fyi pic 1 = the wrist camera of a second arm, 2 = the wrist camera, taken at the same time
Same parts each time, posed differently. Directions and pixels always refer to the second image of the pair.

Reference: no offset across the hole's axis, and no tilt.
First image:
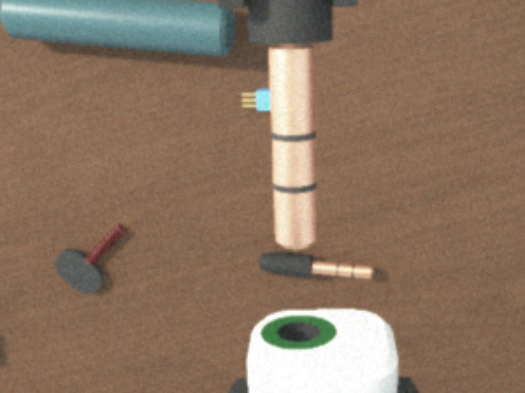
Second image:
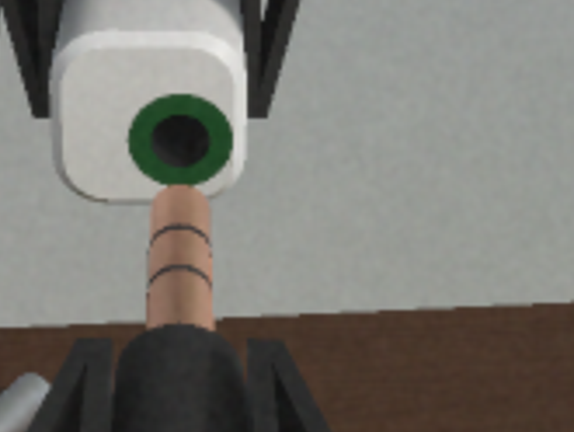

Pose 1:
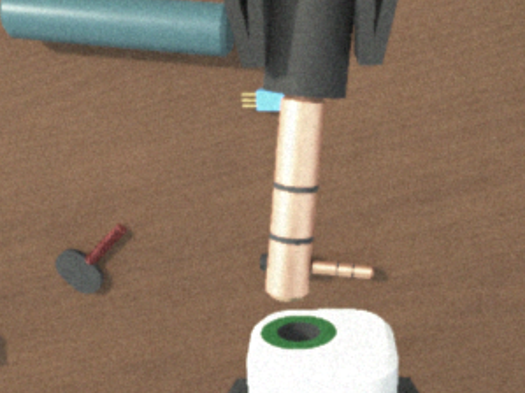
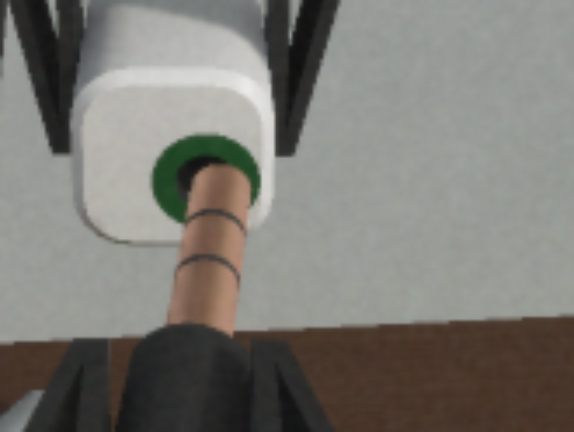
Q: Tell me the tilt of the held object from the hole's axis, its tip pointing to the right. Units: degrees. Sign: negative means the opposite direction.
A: 6

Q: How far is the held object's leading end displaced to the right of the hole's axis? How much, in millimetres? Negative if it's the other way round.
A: 2
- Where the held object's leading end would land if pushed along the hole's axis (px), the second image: [220, 148]
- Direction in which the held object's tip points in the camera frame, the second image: [0.14, -0.52, 0.85]

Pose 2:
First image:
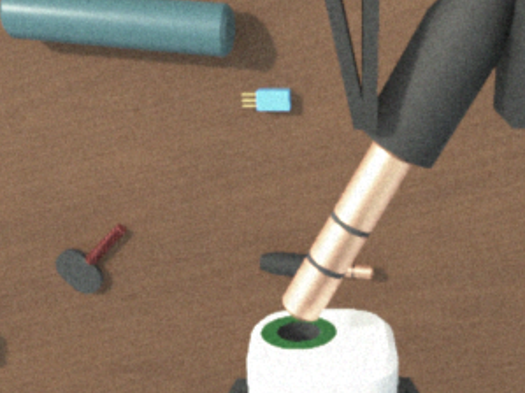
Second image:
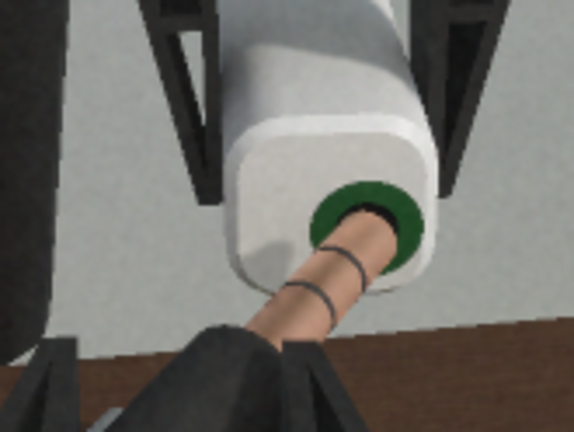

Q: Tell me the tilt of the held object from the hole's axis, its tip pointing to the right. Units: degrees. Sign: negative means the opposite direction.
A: 28

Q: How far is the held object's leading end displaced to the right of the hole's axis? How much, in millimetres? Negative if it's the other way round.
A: 0
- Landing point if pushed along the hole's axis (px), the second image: [366, 213]
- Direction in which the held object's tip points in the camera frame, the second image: [0.51, -0.37, 0.78]

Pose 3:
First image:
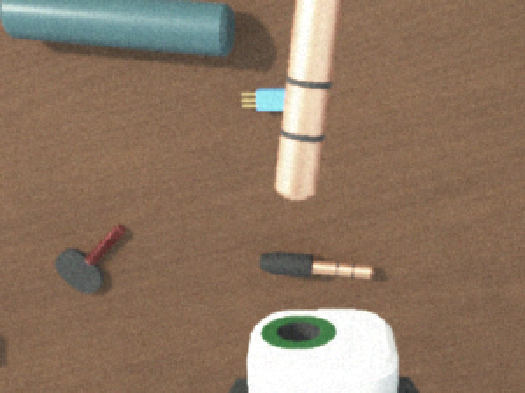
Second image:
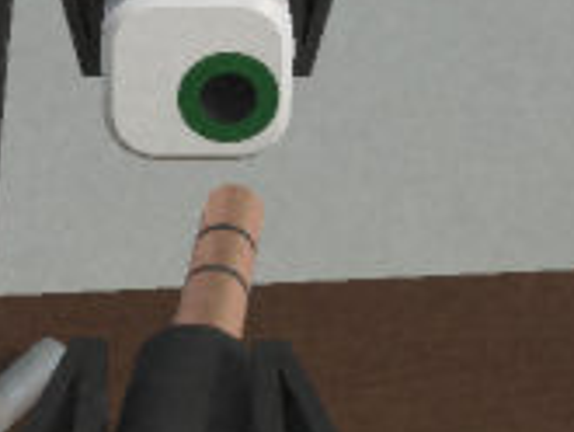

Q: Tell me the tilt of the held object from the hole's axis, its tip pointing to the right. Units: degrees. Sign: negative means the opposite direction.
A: 8
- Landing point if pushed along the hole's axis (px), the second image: [228, 109]
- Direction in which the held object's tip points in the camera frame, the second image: [0.18, -0.45, 0.88]
